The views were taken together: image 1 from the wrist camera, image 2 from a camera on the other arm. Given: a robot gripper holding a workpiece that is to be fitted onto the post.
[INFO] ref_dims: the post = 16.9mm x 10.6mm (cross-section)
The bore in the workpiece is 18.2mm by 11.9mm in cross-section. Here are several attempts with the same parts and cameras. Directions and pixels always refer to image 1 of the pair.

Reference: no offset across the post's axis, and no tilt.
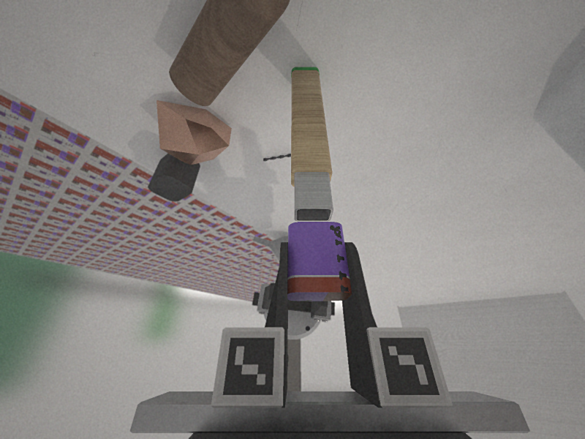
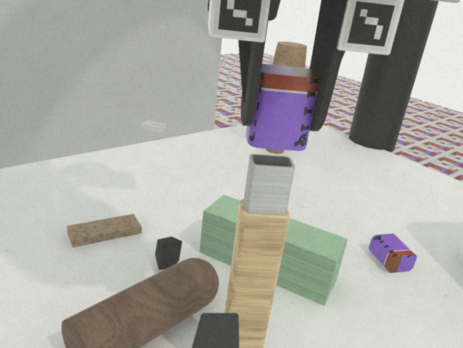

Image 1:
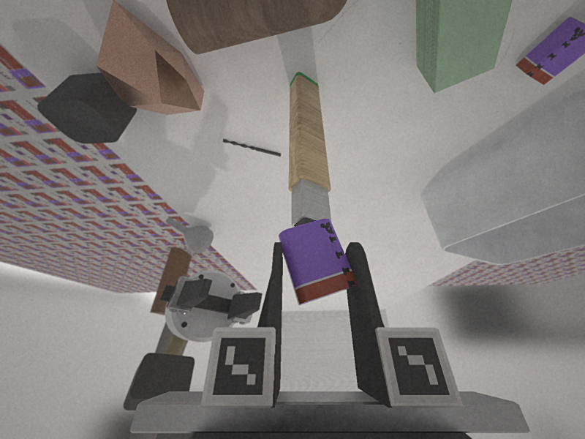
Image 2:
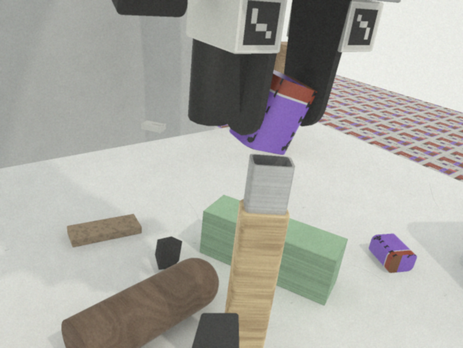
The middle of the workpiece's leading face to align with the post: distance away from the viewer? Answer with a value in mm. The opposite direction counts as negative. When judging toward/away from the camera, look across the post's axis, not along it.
6.1
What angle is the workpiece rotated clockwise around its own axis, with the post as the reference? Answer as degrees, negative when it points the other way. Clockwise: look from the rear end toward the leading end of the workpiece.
-31
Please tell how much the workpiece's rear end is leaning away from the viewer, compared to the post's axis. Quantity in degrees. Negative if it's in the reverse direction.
8
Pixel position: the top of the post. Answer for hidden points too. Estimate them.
[311, 225]
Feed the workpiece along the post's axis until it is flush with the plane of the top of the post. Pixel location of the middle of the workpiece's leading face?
[303, 219]
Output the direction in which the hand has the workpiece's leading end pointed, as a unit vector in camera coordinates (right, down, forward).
[-0.30, -0.87, 0.39]
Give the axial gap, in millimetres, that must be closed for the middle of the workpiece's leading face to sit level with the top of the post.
5.7 mm

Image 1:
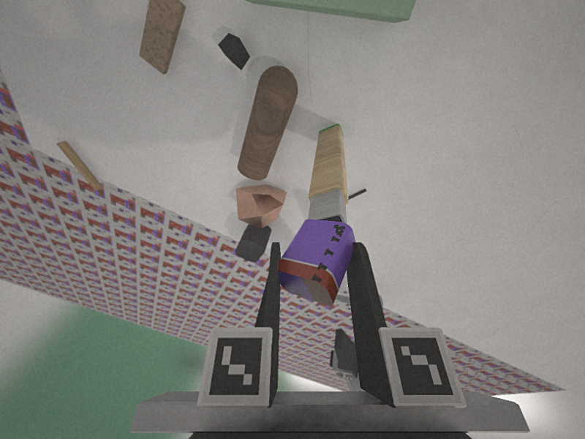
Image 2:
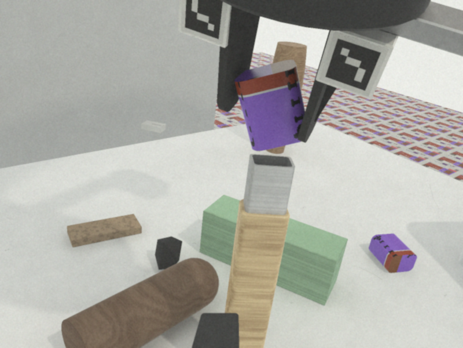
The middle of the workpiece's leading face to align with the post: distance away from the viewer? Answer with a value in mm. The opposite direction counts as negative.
3.4
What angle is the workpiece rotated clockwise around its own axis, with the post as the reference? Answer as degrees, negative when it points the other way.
6
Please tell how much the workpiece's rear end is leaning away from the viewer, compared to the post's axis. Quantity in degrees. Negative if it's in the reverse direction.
6
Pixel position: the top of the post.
[327, 226]
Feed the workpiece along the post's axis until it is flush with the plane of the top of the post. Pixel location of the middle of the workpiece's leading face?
[329, 220]
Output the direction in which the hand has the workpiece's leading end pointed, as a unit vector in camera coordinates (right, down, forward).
[0.47, -0.68, 0.57]
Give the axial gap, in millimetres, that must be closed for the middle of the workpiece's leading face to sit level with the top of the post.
8.3 mm

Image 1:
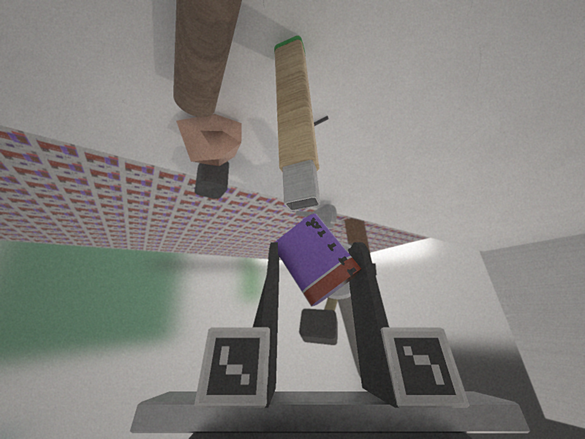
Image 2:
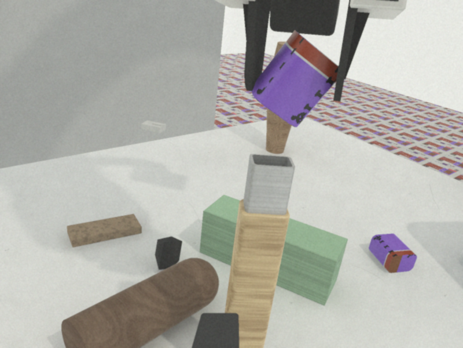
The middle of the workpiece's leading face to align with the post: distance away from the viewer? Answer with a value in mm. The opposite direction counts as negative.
9.8
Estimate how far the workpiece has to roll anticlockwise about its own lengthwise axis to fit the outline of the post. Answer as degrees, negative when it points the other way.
1
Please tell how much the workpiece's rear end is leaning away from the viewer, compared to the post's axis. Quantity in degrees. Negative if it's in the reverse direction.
-7
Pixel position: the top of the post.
[302, 204]
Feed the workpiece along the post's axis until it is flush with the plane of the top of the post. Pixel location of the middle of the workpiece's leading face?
[294, 195]
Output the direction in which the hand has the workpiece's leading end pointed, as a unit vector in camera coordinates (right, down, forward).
[-0.54, -0.73, 0.43]
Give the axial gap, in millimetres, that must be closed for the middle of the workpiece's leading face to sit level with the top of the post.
18.1 mm

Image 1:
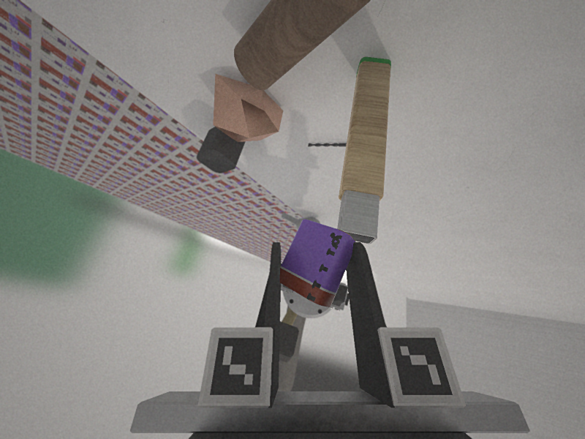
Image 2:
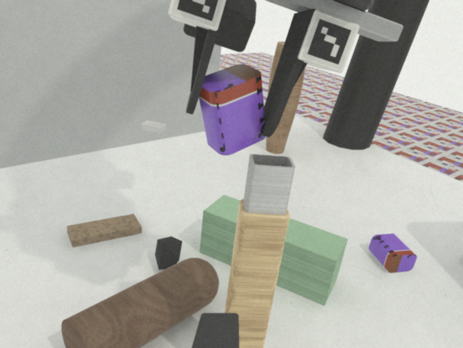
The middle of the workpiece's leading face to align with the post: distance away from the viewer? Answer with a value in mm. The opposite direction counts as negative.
12.8
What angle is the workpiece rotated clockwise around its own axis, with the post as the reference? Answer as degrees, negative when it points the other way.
-29
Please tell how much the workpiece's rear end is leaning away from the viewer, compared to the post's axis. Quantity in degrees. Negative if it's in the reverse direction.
8
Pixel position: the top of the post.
[355, 237]
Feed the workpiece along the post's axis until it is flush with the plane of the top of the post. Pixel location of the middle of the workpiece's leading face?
[330, 223]
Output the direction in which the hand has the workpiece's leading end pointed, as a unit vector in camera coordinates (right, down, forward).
[0.43, -0.89, 0.17]
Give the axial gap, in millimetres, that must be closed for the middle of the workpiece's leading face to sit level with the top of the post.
3.4 mm
